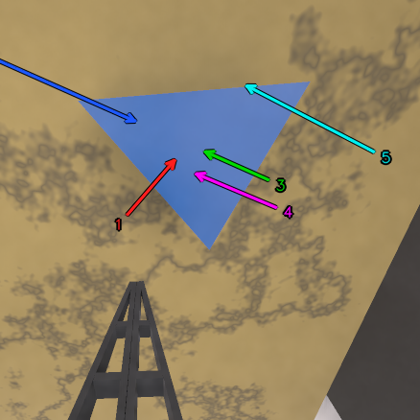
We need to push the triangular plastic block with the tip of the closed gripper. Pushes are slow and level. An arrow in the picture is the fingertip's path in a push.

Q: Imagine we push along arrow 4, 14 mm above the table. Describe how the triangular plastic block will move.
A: It slides, and turns clockwise by about 25° (seen from above).
